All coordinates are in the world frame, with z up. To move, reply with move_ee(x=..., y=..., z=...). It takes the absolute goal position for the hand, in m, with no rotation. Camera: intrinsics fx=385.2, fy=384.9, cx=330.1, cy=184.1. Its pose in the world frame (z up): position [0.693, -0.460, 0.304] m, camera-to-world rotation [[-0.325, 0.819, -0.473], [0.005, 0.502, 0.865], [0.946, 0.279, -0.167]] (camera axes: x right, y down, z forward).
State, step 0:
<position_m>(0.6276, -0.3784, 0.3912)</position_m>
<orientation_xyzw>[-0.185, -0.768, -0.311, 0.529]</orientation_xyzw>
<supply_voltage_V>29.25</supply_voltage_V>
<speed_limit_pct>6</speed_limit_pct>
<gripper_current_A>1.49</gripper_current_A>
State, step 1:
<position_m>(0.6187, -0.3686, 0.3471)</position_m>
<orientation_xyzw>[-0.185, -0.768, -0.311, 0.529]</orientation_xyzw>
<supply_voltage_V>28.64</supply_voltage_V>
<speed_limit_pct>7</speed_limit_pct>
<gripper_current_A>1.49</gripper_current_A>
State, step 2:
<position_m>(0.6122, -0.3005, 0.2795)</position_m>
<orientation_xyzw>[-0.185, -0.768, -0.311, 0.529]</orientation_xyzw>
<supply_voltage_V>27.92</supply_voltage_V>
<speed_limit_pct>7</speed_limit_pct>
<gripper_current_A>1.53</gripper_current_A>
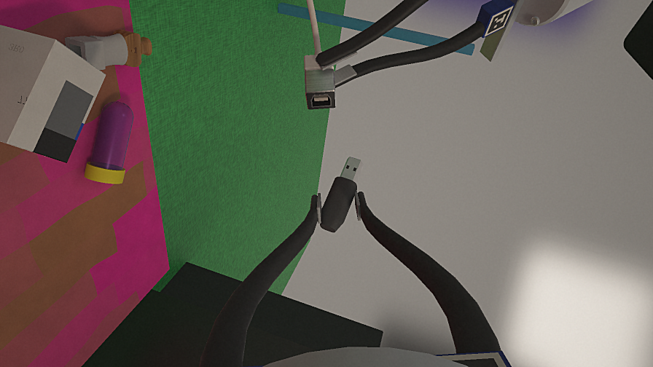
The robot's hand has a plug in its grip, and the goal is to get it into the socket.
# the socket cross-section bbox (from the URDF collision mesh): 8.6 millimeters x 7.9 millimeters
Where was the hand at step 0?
(0.6276, -0.3784, 0.3912)

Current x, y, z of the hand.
(0.6122, -0.3005, 0.2795)

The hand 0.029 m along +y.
move_ee(x=0.6122, y=-0.2715, z=0.2795)
